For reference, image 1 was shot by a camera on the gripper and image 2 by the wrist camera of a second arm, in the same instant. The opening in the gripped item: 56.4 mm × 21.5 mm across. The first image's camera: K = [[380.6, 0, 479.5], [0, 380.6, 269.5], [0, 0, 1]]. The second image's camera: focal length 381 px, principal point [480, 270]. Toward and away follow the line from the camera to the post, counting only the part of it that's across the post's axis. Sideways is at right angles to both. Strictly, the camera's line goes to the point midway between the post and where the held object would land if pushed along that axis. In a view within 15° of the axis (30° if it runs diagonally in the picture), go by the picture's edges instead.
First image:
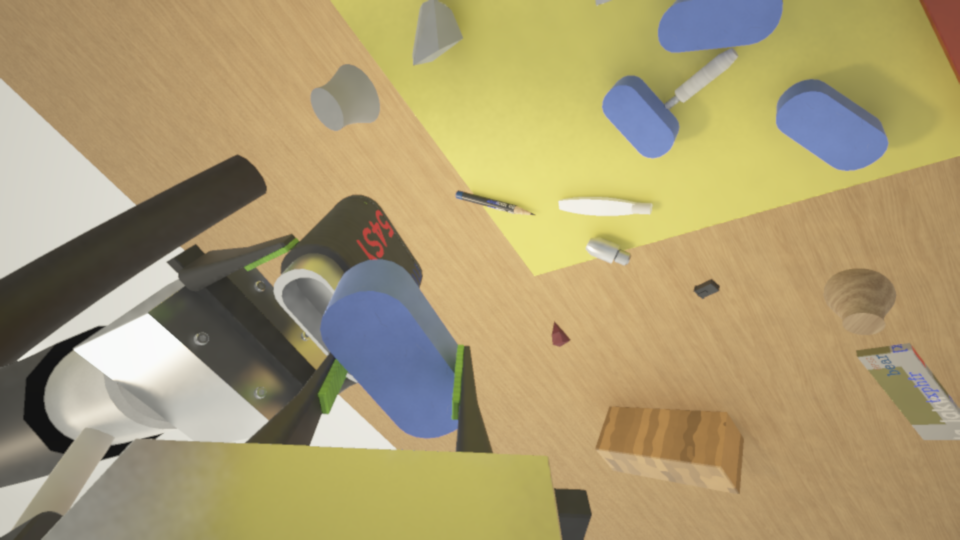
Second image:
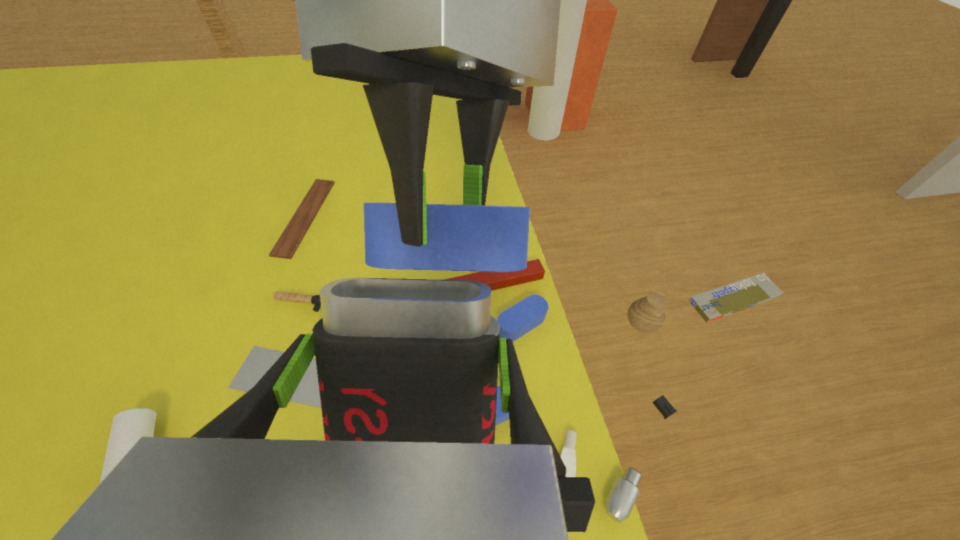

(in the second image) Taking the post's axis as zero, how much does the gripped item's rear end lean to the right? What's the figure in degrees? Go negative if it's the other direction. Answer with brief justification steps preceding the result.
Leading end at [447, 264]
20 mm back along its center line: [447, 211]
If it were straight, that would be at [447, 212]
The difference has a component of 0.9 px to the right
At about 2.69 px/mm, that's 0.9 / 2.69 = 0.3 mm
Its rear end leans asin(0.3 / 20) = 1° that way, so its leading end points to the left
Final answer: 1
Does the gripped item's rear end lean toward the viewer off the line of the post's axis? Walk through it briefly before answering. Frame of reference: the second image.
If it were straight, the gripped item would be seen about 73° from end-on
It's seen about 80° from end-on
Its rear end leans 80 - 73 = 7° away from the viewer, so its leading end points toward the viewer
Final answer: No
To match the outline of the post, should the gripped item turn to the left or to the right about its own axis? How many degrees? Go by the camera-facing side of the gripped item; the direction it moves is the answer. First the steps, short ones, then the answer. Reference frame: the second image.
Across its leading end, its midline runs from [367, 262] to [526, 266]
Matched to the post, that would run from [367, 262] to [526, 266]
So it's rolled about 0°
Final answer: 0 deg
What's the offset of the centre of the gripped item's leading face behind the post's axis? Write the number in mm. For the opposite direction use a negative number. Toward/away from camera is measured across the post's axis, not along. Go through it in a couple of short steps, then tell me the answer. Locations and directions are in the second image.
The second image: leading end at [447, 264], post at [407, 288]
The first image: leading end at [406, 331], post at [336, 331]
Let g be the gap along the axis, d the offset away from the second image's camera, and s the offset to the right in the second image
s ≈ 14.1 mm
In the second image it looks 8.9 mm out along the axis: 0.94 g + 0.35 d - 0.02 s = 8.9
In the first image it looks -9.4 mm out along the axis: 0.66 g - 0.69 d + 0.31 s = -9.4
Solving: g = 1.7 mm, d = 21.6 mm
Final answer: 21.6
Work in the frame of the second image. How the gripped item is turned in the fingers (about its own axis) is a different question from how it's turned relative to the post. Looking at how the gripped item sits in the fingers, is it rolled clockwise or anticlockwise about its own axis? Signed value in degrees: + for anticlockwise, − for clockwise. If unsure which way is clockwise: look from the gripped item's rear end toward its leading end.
30
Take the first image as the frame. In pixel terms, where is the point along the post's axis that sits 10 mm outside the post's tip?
[326, 349]
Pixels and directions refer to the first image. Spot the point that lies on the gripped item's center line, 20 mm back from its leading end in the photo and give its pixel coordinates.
[403, 367]
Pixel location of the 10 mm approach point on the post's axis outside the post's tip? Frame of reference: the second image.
[406, 259]
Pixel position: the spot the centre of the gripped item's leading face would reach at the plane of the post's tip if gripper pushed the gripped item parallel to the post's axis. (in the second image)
[447, 268]
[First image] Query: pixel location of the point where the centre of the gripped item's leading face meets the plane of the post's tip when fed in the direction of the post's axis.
[407, 328]
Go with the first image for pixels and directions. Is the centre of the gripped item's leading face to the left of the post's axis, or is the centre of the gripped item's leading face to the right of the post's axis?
Right
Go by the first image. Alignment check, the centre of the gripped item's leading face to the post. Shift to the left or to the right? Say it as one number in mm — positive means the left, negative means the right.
23.4
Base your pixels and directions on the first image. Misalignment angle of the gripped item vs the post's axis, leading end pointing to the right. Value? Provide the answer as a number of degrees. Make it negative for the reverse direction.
-4
